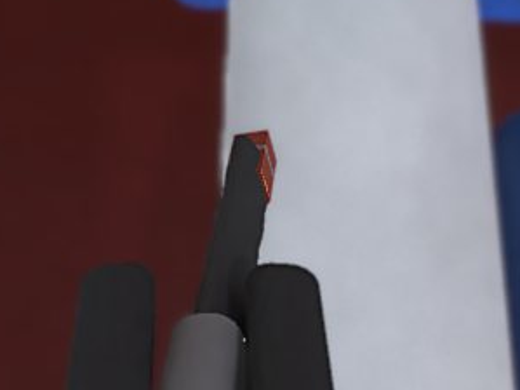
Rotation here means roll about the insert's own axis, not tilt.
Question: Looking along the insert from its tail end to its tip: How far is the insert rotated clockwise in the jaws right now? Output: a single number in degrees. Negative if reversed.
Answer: -15

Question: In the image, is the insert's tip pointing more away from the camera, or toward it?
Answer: Away

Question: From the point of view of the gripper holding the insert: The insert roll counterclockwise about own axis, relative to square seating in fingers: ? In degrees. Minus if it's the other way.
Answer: 15

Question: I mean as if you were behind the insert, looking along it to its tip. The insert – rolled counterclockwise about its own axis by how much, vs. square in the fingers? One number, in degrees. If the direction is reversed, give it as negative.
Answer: 15
